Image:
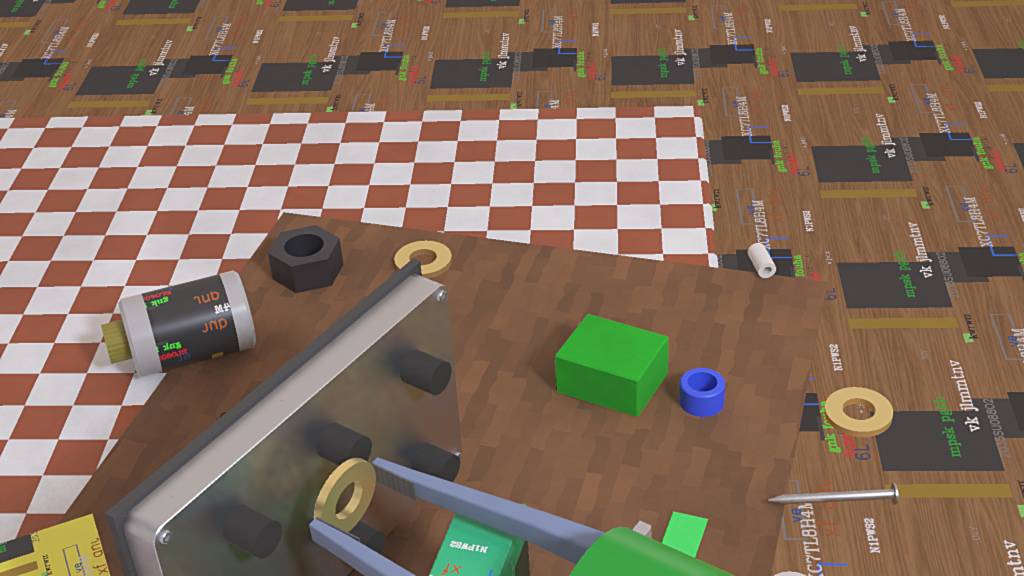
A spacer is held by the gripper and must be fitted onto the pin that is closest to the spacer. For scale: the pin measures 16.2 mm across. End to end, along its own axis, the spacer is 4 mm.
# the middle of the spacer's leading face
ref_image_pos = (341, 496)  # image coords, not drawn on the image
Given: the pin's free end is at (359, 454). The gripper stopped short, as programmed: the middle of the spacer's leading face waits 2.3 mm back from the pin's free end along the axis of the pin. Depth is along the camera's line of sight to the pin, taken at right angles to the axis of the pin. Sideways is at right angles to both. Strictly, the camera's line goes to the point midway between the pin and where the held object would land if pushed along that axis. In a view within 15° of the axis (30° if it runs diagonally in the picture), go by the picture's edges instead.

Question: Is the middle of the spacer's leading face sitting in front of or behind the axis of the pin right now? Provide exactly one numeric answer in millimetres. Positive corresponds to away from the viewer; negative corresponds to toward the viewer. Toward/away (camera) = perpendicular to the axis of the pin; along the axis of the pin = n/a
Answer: -2.3
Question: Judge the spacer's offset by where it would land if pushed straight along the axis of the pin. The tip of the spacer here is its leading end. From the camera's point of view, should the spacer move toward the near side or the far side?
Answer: Toward the far side.
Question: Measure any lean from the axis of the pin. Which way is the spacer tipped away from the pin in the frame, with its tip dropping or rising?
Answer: rising
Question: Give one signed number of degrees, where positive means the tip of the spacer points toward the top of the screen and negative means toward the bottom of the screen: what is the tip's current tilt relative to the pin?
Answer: 3
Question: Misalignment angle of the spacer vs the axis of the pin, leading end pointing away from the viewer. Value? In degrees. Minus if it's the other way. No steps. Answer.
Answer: -2
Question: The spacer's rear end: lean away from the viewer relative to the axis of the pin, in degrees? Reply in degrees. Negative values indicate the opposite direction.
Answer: 2
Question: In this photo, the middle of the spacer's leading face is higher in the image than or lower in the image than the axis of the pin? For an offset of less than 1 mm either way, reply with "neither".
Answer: lower
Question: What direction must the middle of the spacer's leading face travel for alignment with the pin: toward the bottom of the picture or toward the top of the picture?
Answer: up
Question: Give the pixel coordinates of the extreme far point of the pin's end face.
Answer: (368, 458)
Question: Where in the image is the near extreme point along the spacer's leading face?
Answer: (322, 487)
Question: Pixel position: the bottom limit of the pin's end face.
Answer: (351, 471)
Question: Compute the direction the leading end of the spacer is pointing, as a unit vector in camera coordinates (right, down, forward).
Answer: [-0.82, -0.36, 0.45]
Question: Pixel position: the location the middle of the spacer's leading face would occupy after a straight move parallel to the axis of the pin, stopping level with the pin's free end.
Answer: (337, 493)
